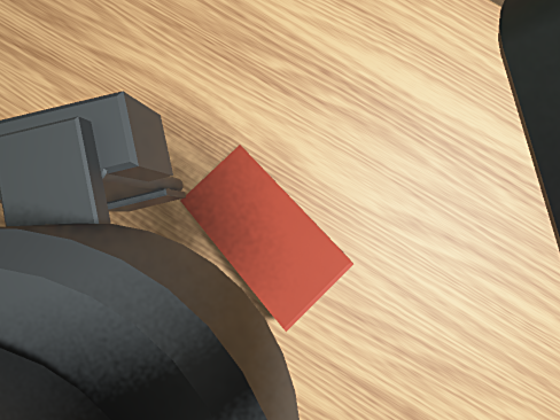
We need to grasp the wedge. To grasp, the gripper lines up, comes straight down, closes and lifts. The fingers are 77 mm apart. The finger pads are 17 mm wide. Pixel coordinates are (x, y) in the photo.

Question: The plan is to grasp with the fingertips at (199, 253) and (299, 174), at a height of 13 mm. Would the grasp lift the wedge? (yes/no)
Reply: yes
